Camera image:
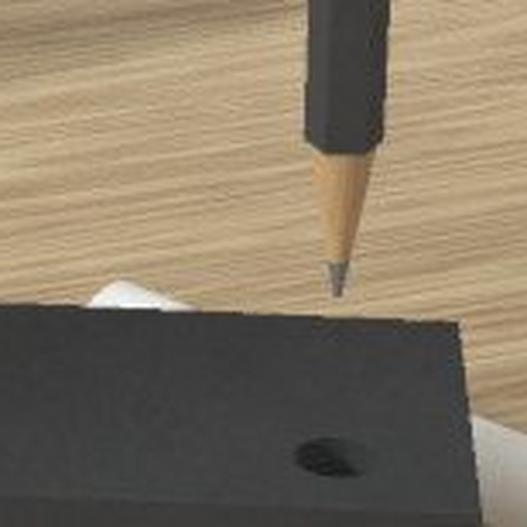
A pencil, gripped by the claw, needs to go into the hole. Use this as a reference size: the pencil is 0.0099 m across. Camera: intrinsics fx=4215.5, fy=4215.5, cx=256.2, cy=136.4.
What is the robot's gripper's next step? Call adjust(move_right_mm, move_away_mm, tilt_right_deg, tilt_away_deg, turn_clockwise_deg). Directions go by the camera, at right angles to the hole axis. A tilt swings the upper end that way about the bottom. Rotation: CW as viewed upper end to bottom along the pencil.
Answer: adjust(1.3, -0.8, 1, 4, 0)
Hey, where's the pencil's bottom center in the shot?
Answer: (337, 296)
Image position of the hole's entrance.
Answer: (337, 457)
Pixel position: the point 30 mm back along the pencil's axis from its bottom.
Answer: (346, 79)
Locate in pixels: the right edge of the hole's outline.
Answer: (380, 460)
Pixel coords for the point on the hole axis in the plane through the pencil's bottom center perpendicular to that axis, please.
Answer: (347, 299)
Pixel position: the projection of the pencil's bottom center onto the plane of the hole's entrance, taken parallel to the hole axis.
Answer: (327, 454)
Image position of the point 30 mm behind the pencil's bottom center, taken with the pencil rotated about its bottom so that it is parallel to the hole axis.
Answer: (351, 73)
